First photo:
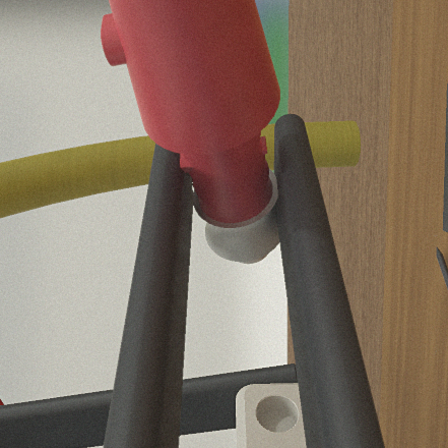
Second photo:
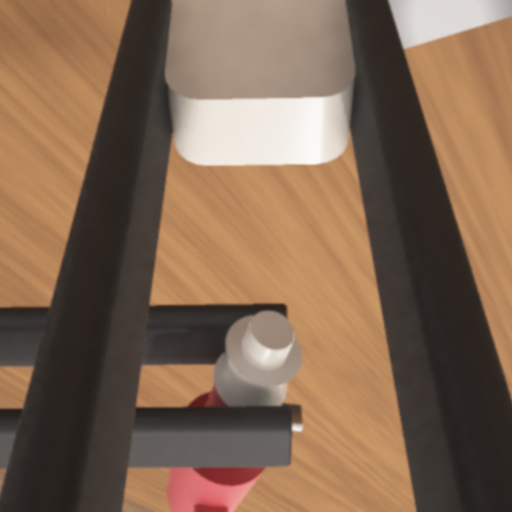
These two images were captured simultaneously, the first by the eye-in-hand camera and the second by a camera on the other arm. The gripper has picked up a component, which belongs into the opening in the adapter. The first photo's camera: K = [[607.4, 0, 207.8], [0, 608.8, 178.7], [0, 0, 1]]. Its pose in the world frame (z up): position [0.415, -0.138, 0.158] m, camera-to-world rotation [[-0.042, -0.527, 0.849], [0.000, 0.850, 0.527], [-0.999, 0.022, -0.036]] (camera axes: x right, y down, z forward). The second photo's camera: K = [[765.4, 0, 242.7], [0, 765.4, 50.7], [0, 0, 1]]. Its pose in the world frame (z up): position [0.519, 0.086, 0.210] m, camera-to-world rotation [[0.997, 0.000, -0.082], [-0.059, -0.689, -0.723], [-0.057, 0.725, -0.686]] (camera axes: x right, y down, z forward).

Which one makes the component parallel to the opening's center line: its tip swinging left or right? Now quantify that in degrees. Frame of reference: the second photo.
16° left
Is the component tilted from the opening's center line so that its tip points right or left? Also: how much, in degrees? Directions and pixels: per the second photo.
16° right
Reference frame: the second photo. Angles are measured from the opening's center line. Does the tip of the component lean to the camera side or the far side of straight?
It leans to the far side, by 10°.
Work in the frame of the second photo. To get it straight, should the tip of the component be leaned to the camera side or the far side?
Lean it 10° to the camera side.
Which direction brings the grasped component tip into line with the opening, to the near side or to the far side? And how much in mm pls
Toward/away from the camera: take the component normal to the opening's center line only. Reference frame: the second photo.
6.2 mm to the far side
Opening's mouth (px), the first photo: (277, 413)
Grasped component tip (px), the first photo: (250, 245)
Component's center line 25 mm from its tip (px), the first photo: (227, 165)
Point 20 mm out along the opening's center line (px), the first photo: (278, 360)
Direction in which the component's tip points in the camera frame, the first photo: [0.21, 0.64, 0.74]
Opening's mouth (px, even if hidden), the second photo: (273, 119)
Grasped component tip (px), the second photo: (272, 329)
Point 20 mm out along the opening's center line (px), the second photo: (273, 196)
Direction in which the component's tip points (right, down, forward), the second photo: [0.24, -0.80, -0.55]
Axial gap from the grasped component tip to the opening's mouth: 55.8 mm
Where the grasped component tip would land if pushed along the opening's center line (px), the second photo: (271, 150)
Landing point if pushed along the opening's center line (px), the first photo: (253, 415)
